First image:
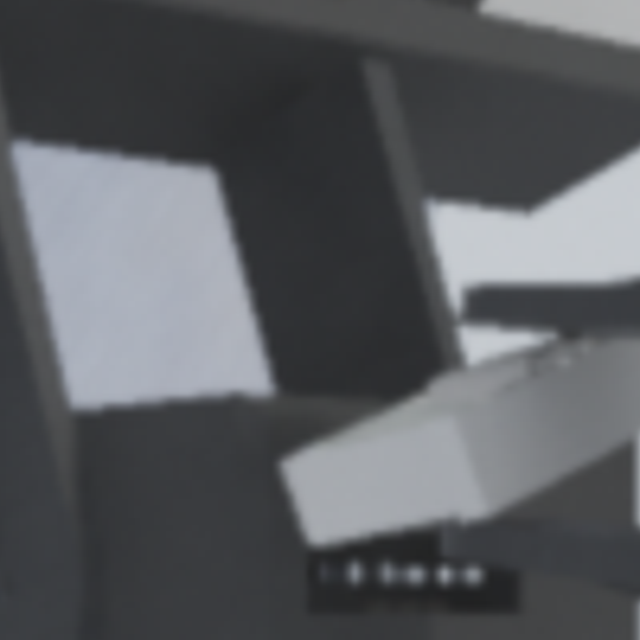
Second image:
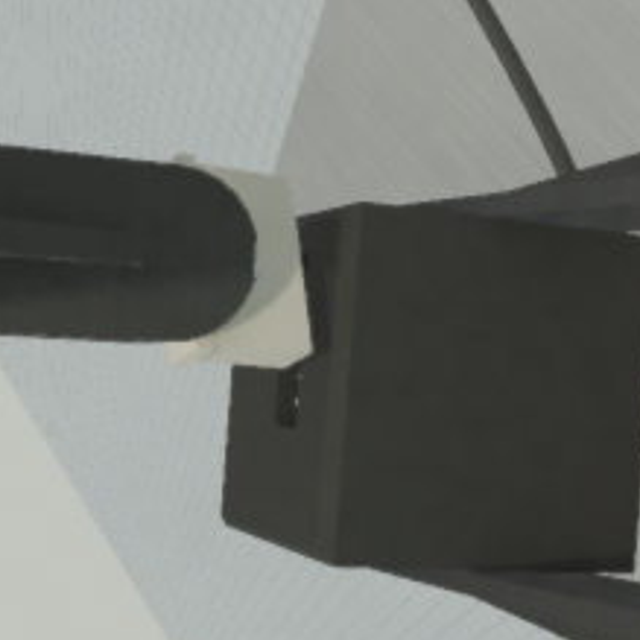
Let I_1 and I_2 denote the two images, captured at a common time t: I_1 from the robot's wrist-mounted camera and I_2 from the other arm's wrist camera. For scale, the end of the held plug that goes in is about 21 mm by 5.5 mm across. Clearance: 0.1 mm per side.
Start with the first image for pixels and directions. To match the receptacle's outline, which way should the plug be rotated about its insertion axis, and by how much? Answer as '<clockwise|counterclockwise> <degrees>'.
clockwise 20
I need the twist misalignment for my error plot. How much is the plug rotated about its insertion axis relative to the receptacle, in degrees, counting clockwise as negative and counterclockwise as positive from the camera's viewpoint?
20°
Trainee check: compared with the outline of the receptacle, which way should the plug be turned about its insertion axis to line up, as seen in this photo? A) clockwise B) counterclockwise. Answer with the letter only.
A
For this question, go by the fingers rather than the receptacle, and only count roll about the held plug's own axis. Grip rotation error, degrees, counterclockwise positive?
+20°
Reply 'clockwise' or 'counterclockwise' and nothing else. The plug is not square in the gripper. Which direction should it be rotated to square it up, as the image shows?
clockwise
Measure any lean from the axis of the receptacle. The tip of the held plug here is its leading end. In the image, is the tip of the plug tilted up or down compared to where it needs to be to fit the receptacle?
down
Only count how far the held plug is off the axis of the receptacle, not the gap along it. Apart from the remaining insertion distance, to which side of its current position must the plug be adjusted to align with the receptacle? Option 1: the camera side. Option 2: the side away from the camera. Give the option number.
2
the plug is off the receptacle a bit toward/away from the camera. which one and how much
toward, 6.8 mm
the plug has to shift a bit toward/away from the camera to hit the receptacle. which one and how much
away, 6.8 mm
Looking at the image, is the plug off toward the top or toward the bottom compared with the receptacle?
It's off toward the top of the image.
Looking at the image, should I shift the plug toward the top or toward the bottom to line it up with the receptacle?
Shift it toward the bottom of the image.
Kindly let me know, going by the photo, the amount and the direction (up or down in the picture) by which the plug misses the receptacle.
Up, 7.9 mm
